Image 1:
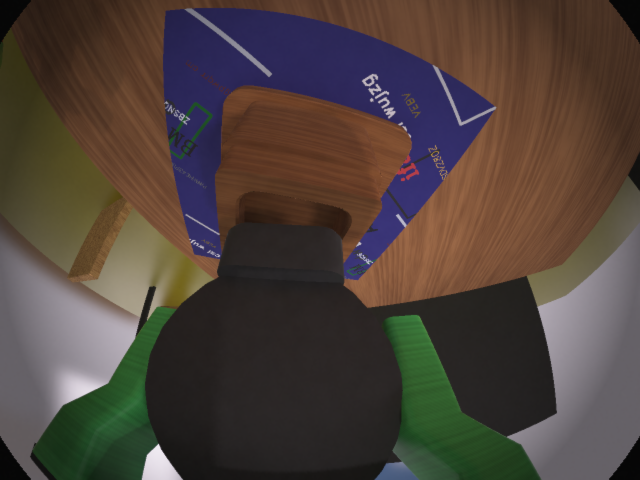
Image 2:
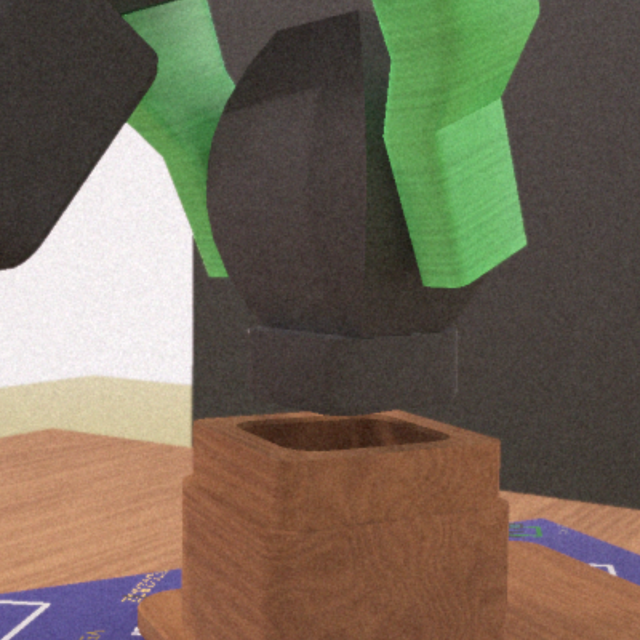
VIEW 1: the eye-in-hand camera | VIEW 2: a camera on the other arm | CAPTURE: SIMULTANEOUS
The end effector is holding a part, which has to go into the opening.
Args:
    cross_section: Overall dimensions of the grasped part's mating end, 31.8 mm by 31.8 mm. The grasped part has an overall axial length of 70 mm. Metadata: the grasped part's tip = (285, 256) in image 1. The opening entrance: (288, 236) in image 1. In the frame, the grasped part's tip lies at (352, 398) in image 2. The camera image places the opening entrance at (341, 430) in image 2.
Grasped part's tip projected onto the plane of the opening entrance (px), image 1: (287, 240)

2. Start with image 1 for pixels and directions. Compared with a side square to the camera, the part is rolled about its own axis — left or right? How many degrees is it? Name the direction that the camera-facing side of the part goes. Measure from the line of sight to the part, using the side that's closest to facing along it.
Left, 5°
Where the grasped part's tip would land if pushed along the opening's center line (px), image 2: (352, 429)
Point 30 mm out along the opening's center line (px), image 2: (343, 273)
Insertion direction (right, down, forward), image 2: [-0.02, 1.00, 0.07]

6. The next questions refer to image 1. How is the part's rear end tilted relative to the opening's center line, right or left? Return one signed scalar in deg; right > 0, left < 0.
0

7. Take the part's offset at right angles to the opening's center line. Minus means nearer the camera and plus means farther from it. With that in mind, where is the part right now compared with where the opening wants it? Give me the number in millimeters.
+2 mm

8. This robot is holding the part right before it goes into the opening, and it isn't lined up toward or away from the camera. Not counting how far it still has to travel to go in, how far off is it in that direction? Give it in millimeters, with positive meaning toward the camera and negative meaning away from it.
-2 mm

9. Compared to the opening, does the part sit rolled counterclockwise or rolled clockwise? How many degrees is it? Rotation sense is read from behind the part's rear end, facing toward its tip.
Counterclockwise, 11°

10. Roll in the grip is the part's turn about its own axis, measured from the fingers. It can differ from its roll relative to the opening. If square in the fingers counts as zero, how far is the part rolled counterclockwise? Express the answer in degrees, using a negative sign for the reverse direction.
-5
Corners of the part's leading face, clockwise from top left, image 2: (243, 397), (363, 383), (464, 400), (339, 418)
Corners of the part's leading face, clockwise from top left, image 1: (228, 221), (341, 227), (328, 281), (246, 276)
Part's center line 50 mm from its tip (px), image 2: (352, 136)

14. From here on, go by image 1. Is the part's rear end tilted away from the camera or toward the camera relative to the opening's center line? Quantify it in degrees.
Toward, 1°
